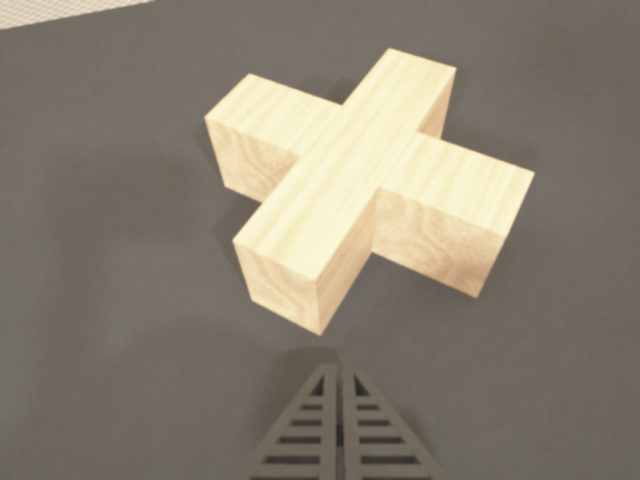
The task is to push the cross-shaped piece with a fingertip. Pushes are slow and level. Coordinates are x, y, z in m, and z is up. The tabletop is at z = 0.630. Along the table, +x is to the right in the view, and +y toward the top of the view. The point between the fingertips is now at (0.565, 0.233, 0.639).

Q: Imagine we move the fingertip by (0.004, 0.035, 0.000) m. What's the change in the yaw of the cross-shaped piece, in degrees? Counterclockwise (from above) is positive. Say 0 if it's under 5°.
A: -9
